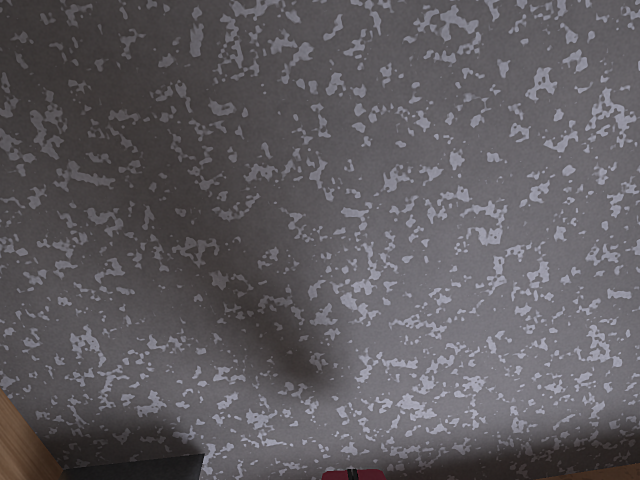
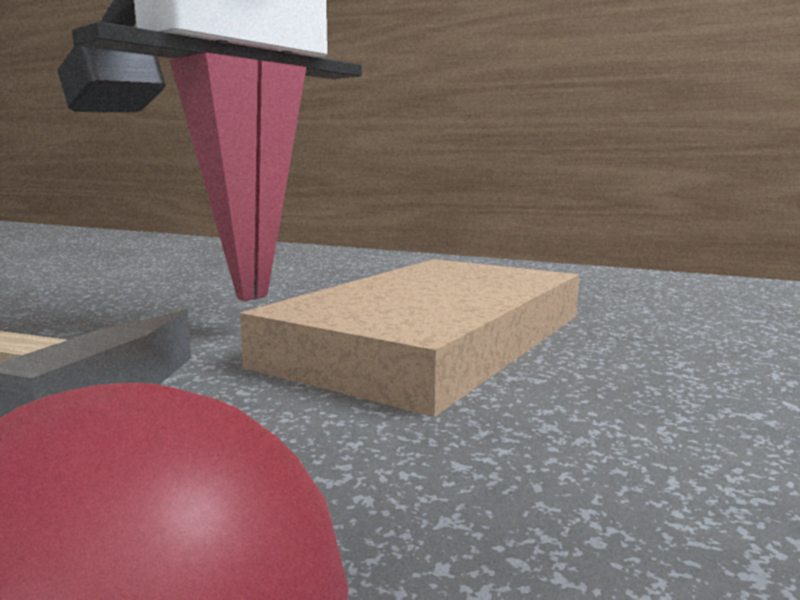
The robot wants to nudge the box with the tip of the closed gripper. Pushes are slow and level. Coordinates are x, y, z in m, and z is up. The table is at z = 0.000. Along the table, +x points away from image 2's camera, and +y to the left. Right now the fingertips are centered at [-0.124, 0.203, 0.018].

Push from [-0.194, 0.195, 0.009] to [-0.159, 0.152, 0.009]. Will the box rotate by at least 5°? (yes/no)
no
